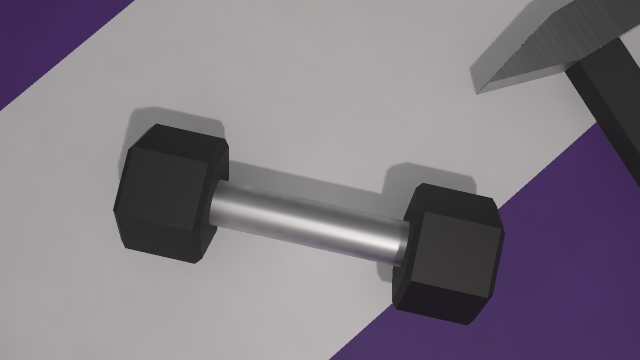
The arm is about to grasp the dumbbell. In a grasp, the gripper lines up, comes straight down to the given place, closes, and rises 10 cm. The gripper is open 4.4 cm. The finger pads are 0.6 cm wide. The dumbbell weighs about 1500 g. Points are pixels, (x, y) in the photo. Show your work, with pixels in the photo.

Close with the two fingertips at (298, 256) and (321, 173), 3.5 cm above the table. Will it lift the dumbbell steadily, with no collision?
Way in: clear.
The fingers overlap it by 0.5 cm from their tips.
They meet a corner or a slope.
That's too steep for friction to hold.
Answer: No.
